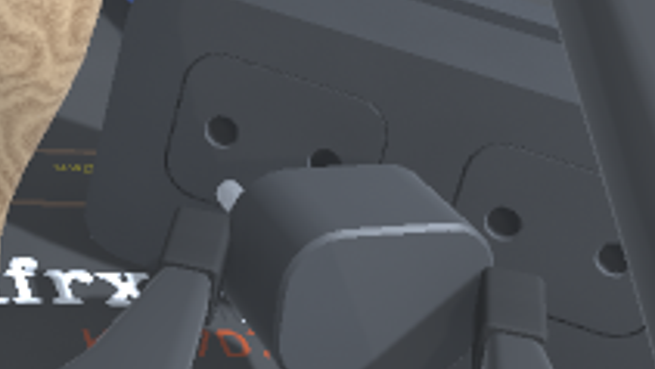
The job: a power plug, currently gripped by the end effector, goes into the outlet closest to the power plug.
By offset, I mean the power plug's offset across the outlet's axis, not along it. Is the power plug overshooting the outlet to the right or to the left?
right

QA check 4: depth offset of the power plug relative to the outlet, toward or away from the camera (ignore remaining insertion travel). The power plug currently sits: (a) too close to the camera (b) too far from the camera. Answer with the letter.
b

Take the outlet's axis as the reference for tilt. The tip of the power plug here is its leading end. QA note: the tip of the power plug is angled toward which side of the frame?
Left

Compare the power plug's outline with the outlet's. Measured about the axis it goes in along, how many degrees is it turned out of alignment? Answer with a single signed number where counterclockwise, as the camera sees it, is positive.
+6 degrees

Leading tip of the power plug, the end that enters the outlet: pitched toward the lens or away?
Away
